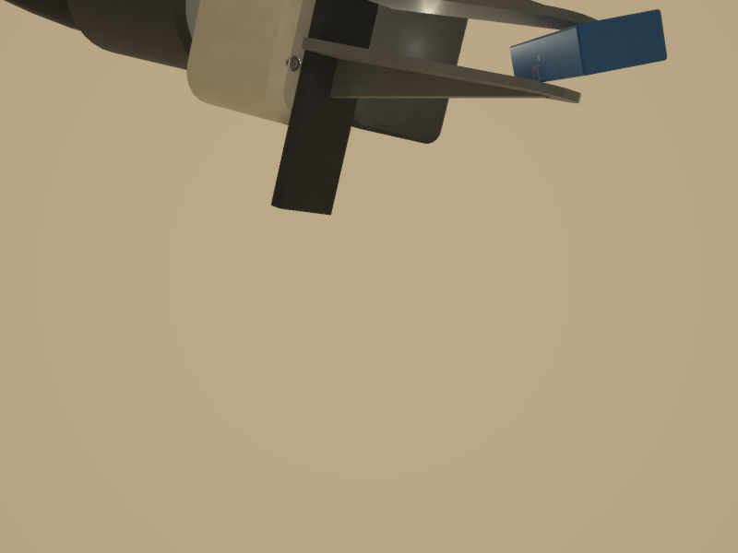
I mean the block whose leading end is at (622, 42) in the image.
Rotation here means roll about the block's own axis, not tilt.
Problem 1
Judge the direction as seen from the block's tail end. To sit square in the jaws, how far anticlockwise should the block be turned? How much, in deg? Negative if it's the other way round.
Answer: 24

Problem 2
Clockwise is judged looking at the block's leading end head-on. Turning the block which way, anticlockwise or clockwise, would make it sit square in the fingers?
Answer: clockwise

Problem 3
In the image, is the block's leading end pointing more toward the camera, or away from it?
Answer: toward
